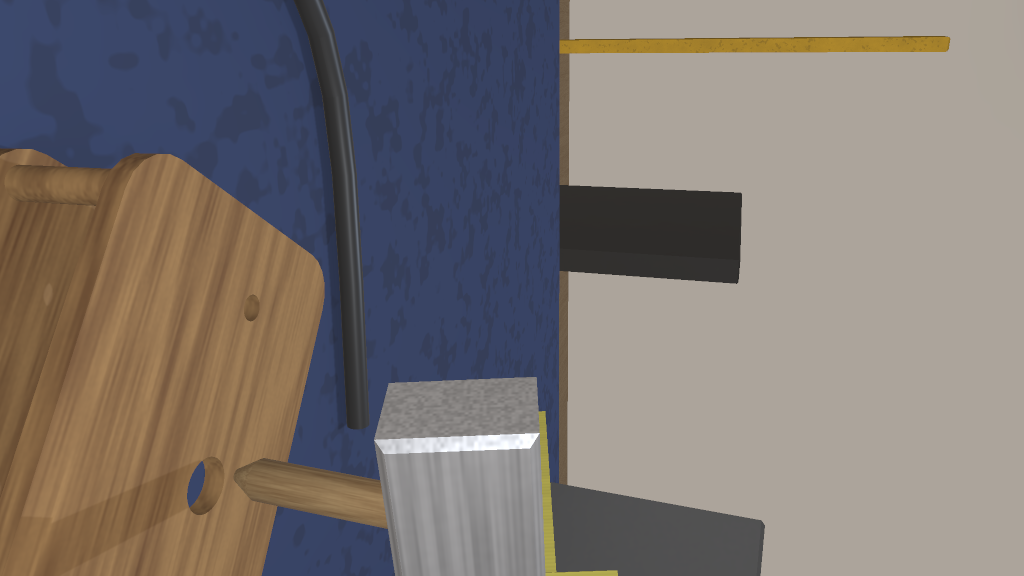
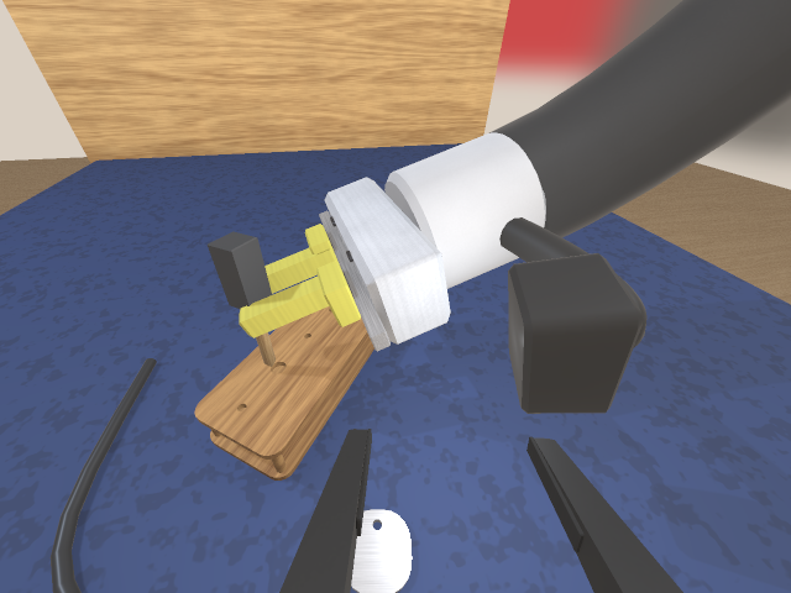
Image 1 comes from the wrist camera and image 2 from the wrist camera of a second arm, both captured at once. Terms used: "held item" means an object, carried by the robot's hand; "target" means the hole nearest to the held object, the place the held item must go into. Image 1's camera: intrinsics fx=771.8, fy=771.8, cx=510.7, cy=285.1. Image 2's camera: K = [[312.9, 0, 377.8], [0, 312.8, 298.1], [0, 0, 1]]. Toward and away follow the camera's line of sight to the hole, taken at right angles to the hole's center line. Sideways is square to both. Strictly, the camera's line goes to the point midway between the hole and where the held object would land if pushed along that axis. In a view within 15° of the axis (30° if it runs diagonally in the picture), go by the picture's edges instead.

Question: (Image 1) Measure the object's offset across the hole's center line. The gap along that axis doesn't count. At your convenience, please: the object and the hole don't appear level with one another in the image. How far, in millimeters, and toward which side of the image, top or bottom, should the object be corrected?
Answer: Toward the bottom, 2.2 mm

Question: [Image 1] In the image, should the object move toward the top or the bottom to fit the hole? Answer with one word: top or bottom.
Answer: bottom

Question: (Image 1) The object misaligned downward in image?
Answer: No

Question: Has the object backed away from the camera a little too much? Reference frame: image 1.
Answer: Yes

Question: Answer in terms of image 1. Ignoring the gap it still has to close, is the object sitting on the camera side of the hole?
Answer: No

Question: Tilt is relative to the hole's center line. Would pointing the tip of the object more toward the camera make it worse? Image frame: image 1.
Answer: Yes

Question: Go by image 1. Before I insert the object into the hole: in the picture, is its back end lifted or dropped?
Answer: Dropped

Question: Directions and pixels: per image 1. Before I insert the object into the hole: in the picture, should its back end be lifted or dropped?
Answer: Lifted

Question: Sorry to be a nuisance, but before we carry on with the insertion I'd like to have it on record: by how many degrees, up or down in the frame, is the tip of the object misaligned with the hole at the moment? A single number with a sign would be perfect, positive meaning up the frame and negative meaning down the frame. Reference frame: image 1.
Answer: +2°
